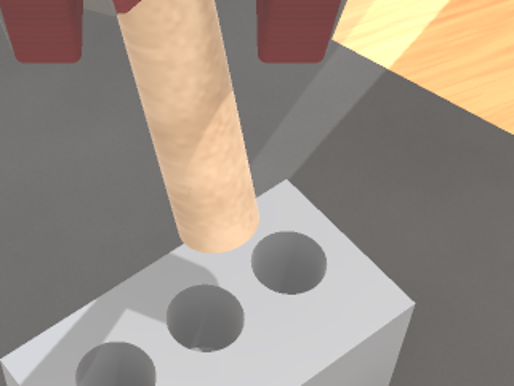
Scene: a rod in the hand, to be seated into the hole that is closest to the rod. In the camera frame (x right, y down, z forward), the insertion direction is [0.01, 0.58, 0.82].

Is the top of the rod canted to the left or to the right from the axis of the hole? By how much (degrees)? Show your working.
Leading end at [218, 222]
30 mm back along its center line: [188, 101]
If it were straight, that would be at [223, 118]
The difference has a component of 35.6 px to the left
At about 5.94 px/mm, that's 35.6 / 5.94 = 6.0 mm
Its top leans asin(6.0 / 30) = 12° that way, so its leading end points to the right
So: 12° left
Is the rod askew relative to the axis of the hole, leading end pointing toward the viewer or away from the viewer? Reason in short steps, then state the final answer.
If it were straight, the rod would be seen about 36° from end-on
It's seen about 45° from end-on
Its top leans 45 - 36 = 9° away from the viewer, so its leading end points toward the viewer
So: Toward
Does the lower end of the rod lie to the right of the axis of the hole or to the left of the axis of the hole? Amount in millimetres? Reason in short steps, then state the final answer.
Leading end at [218, 222], hole at [205, 317]
Gap along the axis ≈ 27.6 mm
Pushed straight in, it lands at [214, 299]
Its miss has a component of 8.9 px to the right
Scale that way ≈ 4.82 px/mm
Offset = 8.9 / 4.82 = 1.8 mm
So: 1.8 mm right
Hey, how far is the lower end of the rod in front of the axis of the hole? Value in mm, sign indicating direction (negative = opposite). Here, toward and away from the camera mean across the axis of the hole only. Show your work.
Leading end at [218, 222], hole at [205, 317]
Gap along the axis ≈ 27.6 mm
Pushed straight in, it lands at [214, 299]
Its miss has a component of 18.4 px away from the viewer
Scale that way ≈ 4.13 px/mm
Offset = 18.4 / 4.13 = 4.5 mm
So: -4.5
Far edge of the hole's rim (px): [206, 284]
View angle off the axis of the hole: 31°
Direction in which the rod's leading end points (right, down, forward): [0.20, 0.69, 0.70]
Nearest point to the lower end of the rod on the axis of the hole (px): [207, 241]
